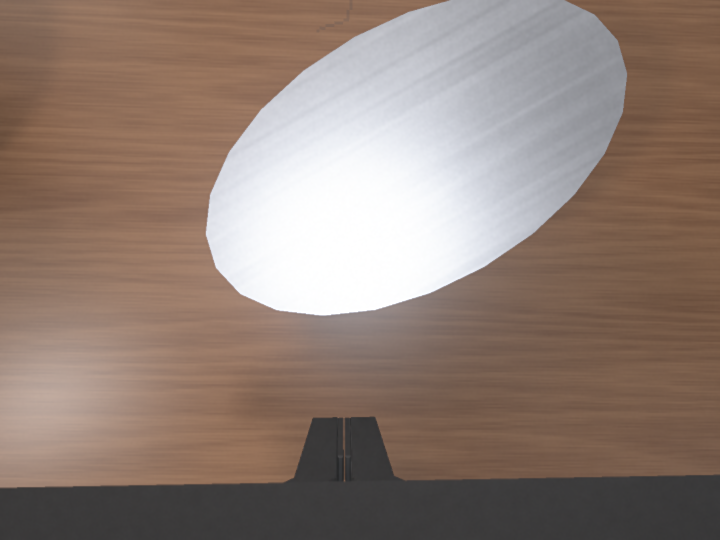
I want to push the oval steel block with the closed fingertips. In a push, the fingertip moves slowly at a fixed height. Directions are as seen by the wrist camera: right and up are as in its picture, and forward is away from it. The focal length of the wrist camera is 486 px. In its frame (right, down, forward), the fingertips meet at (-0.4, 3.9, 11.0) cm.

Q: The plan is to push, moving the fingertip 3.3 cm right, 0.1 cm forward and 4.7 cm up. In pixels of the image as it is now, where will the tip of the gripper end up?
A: (488, 234)

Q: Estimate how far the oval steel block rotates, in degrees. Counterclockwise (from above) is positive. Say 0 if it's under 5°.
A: 16
